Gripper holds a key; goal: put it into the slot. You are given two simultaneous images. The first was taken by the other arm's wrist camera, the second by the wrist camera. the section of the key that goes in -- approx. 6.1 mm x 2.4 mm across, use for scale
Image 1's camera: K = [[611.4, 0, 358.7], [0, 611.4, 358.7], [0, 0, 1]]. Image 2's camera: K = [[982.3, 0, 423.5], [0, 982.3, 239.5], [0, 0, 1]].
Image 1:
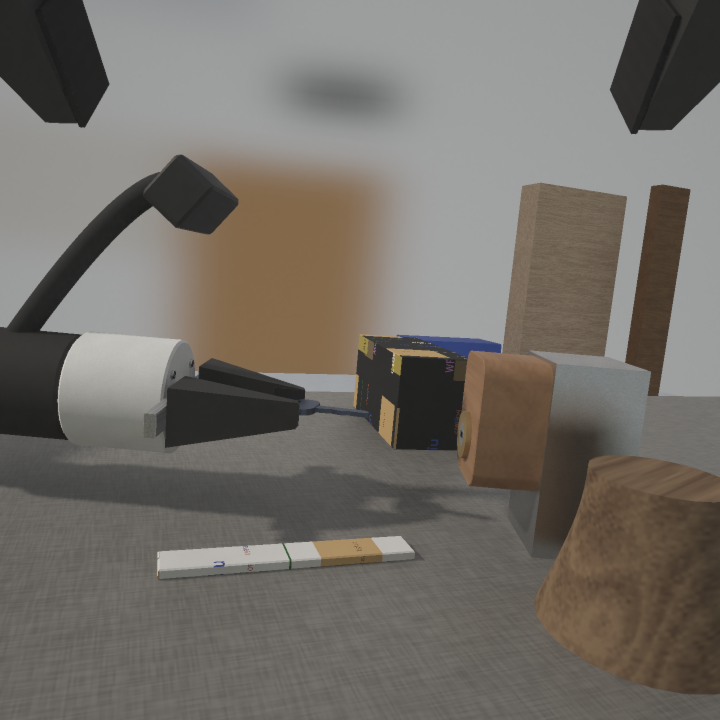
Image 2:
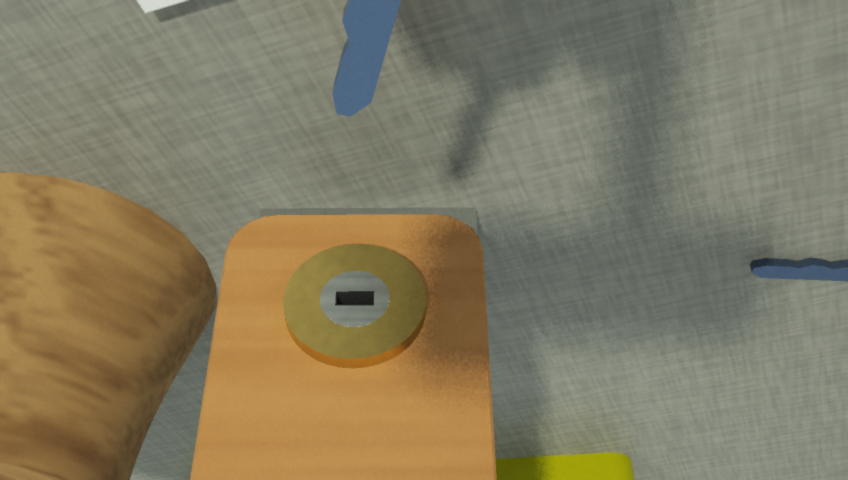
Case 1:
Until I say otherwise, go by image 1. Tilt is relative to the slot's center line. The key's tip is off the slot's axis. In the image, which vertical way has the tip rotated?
Down

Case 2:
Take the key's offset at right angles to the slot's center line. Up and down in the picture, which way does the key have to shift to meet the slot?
Down

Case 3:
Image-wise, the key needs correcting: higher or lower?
Lower

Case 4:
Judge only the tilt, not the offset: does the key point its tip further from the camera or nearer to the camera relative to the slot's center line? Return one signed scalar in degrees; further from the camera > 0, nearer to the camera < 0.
-15

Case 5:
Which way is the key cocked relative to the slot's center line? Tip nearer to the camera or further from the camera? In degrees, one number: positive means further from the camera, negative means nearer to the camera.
-15
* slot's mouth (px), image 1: (461, 434)
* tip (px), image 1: (368, 414)
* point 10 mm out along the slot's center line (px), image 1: (442, 432)
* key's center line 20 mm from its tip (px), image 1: (332, 410)
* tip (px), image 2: (344, 109)
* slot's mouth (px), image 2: (354, 298)
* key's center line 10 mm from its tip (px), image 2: (359, 49)
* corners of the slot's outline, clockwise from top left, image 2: (335, 291), (374, 291), (373, 305), (335, 305)
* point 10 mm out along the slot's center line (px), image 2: (351, 262)
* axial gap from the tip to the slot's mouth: 49.7 mm
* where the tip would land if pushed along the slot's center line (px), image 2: (362, 326)
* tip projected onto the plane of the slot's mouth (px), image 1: (462, 422)

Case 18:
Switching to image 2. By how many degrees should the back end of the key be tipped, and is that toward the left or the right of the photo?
15°, toward the left.
